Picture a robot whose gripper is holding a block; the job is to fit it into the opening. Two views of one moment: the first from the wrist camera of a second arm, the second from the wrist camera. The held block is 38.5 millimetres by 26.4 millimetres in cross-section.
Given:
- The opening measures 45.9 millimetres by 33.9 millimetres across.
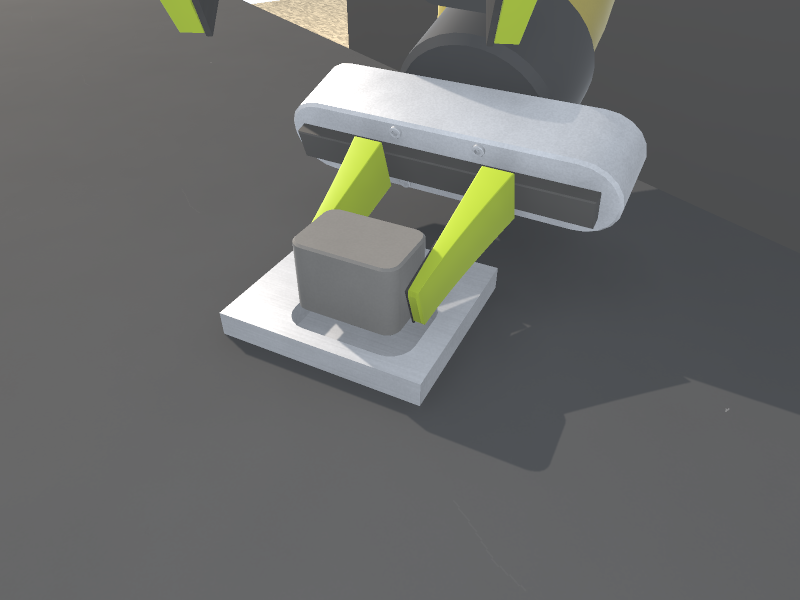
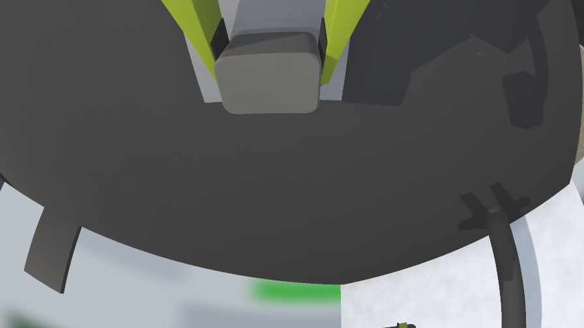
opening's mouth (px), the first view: (365, 312)
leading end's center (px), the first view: (362, 301)
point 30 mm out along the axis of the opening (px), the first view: (361, 237)
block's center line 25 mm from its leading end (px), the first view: (359, 240)
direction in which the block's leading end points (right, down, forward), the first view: [0.00, 0.79, 0.61]
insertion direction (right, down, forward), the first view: [0.00, 0.79, 0.61]
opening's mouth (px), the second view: (279, 60)
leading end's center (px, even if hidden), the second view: (273, 58)
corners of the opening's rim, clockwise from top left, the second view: (226, 31), (331, 28), (326, 90), (238, 91)
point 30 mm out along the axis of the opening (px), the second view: (274, 94)
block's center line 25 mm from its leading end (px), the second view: (268, 85)
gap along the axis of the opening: 1.9 mm
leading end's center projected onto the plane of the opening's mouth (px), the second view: (274, 56)
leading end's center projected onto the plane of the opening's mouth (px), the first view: (362, 306)

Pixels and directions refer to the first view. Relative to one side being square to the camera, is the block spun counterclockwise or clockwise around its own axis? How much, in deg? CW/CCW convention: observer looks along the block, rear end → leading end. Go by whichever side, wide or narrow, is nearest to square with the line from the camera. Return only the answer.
clockwise, 31°

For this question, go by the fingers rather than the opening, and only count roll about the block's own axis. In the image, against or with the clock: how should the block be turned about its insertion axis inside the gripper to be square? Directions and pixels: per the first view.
with the clock

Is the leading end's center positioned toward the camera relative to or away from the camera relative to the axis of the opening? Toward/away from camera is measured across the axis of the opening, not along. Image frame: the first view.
away
